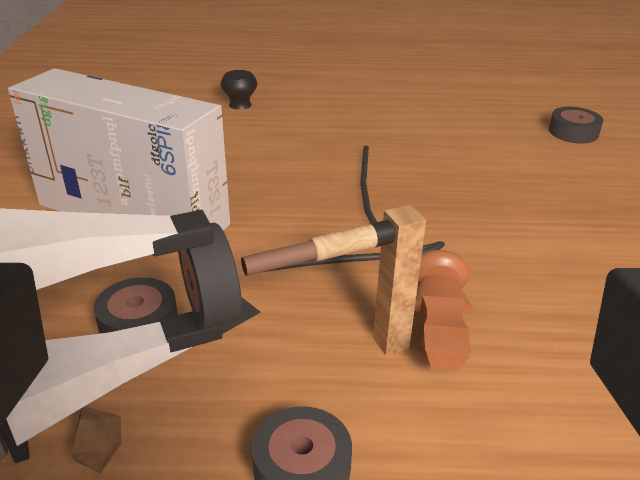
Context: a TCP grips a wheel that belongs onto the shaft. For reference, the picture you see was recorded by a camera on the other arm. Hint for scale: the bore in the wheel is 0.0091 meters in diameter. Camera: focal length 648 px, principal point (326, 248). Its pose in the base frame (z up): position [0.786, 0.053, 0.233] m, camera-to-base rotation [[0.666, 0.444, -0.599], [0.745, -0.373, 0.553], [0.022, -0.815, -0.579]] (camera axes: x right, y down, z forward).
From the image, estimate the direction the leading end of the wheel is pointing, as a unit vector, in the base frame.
[0.30, 0.95, 0.00]
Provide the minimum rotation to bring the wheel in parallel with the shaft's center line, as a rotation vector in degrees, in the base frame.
[0, 0, 0]
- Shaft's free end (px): (244, 266)
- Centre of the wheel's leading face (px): (226, 270)
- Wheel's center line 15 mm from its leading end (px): (190, 279)
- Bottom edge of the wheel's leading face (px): (238, 318)
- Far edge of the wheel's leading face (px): (217, 272)
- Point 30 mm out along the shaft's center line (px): (171, 283)
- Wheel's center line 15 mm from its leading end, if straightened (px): (190, 279)
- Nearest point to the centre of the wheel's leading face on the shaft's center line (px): (226, 270)
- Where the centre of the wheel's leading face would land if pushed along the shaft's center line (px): (244, 266)
